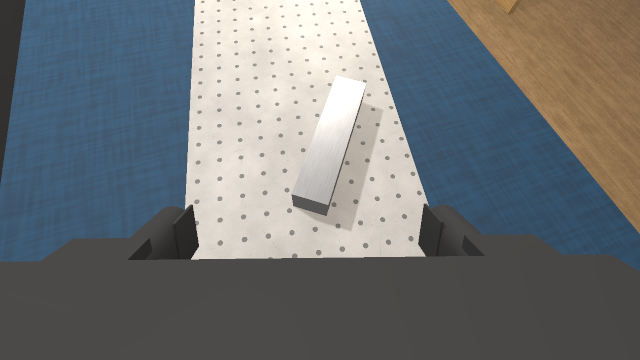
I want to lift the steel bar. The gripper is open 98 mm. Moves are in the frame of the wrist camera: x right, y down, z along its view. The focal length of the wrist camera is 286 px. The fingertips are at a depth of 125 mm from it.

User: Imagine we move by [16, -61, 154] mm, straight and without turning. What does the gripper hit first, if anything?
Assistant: The table

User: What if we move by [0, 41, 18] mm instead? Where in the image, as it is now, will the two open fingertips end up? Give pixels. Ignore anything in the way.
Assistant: [212, 304] and [408, 300]

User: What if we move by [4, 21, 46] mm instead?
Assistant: [236, 248] and [401, 247]
